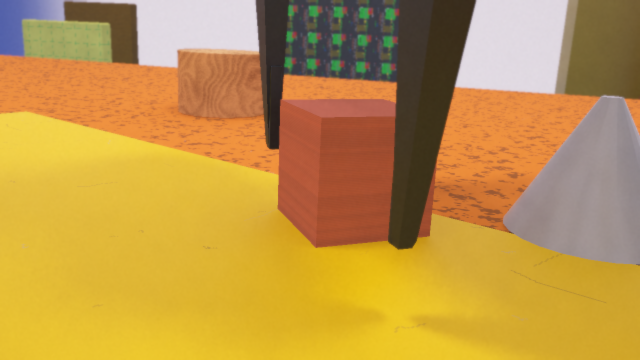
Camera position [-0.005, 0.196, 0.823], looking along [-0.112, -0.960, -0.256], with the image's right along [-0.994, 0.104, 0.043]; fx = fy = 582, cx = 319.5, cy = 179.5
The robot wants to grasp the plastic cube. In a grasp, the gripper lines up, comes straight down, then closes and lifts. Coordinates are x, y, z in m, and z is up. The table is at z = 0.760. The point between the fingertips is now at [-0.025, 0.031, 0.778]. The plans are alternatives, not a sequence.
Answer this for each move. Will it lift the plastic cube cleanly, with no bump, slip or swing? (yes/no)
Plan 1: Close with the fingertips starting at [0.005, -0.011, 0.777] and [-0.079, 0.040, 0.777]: yes
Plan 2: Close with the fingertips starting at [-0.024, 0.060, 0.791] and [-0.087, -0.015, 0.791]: no
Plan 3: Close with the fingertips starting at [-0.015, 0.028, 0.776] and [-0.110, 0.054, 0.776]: no
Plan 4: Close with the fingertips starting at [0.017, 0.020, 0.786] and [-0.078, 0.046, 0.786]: no
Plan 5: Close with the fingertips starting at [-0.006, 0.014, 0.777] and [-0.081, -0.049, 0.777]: no
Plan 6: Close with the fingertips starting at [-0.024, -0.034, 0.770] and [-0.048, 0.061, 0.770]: yes
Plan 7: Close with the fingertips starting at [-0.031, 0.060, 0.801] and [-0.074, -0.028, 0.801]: no
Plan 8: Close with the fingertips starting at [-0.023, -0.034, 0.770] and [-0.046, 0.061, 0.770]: yes
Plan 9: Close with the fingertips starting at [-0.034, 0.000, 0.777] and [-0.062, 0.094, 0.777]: no
